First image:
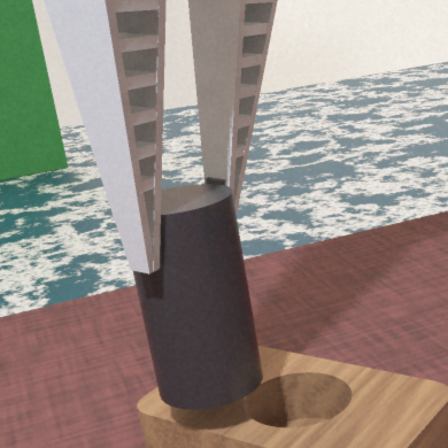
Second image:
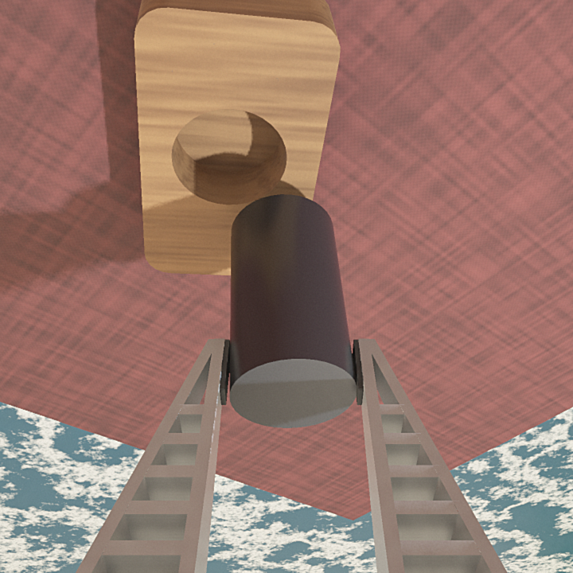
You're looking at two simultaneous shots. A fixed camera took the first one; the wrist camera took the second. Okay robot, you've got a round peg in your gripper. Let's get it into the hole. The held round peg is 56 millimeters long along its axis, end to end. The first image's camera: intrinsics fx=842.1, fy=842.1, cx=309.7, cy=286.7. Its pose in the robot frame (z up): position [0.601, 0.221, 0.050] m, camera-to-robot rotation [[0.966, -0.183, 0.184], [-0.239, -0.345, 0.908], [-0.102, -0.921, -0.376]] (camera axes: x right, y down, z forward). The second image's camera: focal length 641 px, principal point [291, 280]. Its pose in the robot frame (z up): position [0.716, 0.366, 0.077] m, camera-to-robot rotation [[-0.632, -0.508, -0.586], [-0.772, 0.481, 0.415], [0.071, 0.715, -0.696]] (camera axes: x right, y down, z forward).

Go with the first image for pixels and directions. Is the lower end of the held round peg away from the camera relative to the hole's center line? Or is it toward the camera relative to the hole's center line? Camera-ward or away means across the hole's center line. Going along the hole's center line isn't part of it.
toward

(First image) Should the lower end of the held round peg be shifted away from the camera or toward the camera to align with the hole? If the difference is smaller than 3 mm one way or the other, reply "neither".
neither

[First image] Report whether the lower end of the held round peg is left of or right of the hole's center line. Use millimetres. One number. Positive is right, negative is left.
-24.5

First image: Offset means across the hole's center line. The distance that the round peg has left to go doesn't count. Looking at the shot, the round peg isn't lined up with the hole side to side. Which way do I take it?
Right

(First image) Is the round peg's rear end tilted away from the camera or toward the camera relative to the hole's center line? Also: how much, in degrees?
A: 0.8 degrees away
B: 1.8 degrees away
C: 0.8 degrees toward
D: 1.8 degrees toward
B

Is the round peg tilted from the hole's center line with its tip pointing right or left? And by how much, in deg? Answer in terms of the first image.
1.3 degrees right

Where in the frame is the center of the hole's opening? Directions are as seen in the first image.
[297, 398]

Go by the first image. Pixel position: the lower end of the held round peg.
[211, 383]

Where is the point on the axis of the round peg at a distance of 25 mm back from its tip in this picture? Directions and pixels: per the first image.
[196, 304]

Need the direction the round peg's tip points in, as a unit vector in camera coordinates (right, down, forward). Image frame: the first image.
[0.13, 0.93, 0.35]

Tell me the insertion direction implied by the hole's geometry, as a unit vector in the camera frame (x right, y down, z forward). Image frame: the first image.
[0.10, 0.92, 0.38]

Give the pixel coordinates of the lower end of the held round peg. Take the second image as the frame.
[282, 233]

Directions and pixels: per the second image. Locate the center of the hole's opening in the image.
[229, 159]

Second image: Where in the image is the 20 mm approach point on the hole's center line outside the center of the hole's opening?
[230, 204]

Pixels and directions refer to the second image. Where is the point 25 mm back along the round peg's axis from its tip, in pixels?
[286, 298]

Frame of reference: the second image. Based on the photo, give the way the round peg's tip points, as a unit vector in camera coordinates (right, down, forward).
[-0.06, -0.74, 0.67]

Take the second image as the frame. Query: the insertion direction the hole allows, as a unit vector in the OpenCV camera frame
[-0.07, -0.71, 0.70]

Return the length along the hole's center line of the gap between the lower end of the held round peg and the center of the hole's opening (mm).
9.8

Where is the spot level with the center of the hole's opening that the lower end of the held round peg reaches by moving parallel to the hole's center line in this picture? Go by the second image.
[280, 212]

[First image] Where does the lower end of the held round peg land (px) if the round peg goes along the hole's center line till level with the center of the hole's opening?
[216, 412]

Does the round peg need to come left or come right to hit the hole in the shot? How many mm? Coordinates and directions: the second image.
Left, 14.0 mm

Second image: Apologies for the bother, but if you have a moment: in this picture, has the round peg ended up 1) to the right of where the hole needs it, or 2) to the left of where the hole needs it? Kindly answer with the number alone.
1
